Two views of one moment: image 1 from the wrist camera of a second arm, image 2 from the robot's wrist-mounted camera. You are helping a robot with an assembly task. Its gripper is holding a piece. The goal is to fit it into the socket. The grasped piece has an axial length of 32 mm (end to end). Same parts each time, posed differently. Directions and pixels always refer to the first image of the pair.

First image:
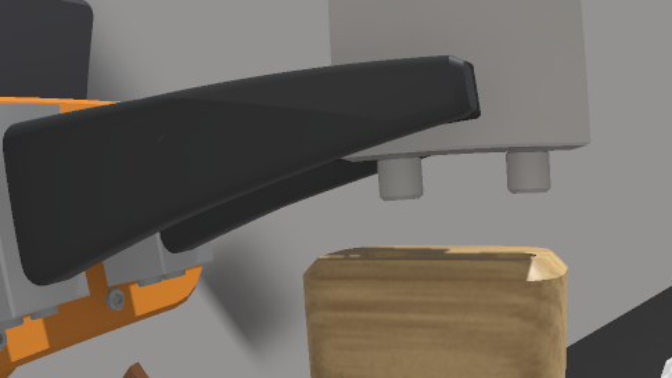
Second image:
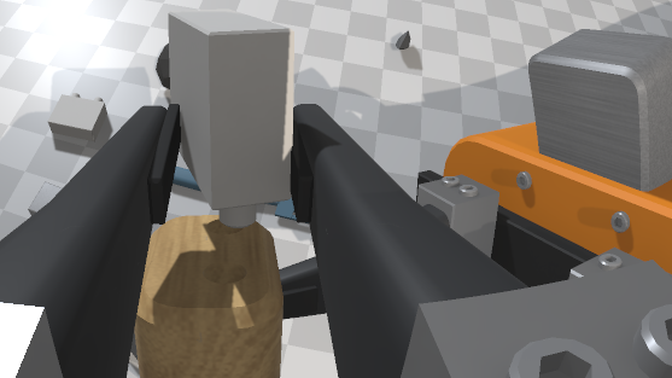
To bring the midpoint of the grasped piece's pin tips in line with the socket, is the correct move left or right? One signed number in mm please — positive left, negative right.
2.6
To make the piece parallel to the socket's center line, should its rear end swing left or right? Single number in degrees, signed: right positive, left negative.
2.1
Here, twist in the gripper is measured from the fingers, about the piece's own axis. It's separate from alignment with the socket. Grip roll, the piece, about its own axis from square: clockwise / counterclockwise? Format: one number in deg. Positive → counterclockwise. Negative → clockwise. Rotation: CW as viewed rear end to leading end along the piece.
15.5
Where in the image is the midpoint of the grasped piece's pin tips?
[465, 195]

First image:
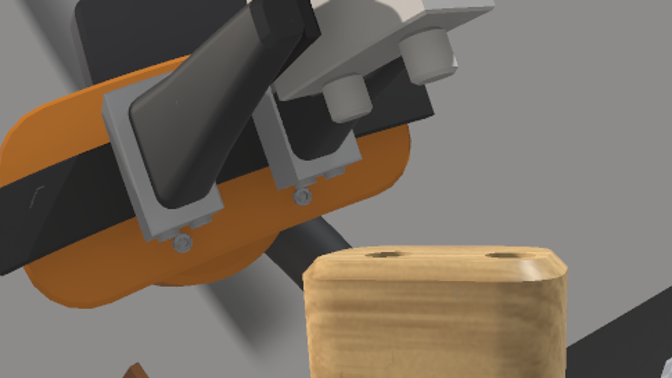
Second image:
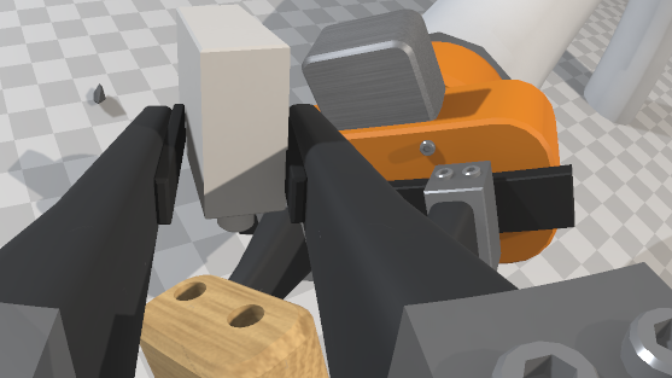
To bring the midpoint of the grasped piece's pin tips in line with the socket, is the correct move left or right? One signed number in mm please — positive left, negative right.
-7.0
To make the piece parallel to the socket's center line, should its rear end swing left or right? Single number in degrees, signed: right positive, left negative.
16.5
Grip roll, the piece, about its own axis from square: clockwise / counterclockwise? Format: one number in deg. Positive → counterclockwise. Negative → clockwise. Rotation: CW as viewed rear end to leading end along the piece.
10.8
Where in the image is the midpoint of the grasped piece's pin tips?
[391, 99]

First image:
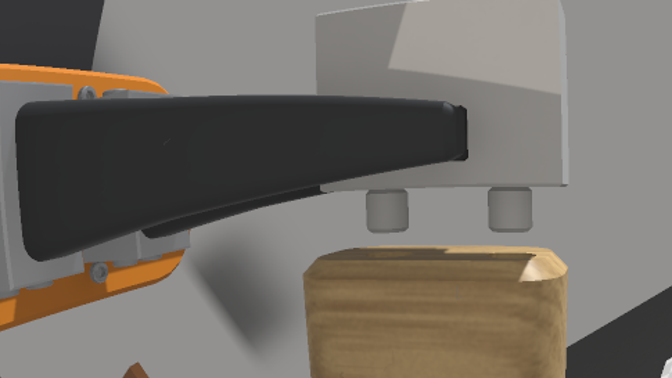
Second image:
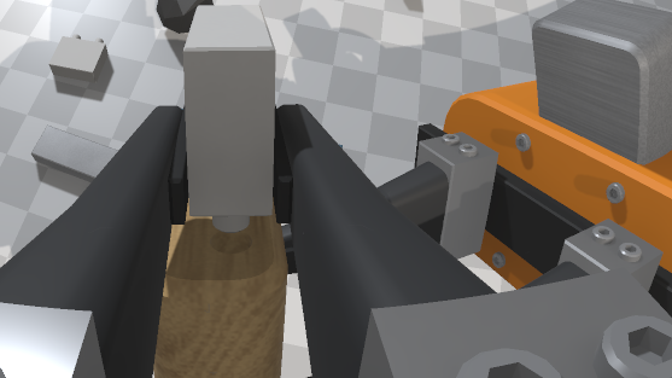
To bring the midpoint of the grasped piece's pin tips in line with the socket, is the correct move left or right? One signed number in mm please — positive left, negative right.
0.0
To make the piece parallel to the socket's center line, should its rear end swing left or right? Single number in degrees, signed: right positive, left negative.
0.0
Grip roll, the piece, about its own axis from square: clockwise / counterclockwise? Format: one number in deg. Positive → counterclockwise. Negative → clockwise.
0.0
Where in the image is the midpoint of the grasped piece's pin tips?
[447, 231]
